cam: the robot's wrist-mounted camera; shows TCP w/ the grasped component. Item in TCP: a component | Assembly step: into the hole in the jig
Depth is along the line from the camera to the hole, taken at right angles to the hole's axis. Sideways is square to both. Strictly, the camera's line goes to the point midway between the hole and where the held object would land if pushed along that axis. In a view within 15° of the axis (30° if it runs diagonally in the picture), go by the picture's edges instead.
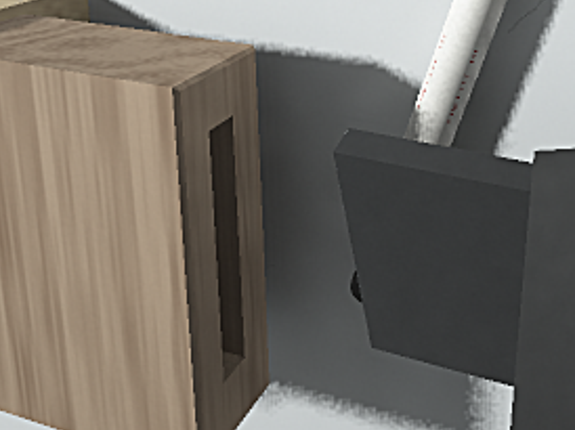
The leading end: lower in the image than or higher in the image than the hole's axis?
Higher
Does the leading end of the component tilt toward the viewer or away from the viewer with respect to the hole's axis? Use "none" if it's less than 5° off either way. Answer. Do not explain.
none
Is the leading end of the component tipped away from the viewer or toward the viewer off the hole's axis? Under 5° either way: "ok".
ok
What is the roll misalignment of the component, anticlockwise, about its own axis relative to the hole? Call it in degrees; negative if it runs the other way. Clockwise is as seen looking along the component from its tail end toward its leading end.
17
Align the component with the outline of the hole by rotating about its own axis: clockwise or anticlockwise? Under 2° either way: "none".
Clockwise
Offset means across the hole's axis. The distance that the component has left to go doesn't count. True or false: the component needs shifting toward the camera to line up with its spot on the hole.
False
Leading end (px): [360, 246]
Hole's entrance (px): [228, 251]
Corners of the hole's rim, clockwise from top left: [208, 131], [232, 115], [245, 357], [223, 382]
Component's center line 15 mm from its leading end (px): [457, 269]
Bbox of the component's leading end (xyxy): [331, 127, 382, 347]
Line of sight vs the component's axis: 69°
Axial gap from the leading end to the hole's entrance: 22 mm
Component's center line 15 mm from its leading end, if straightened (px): [457, 267]
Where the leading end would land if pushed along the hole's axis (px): [230, 218]
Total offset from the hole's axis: 5 mm
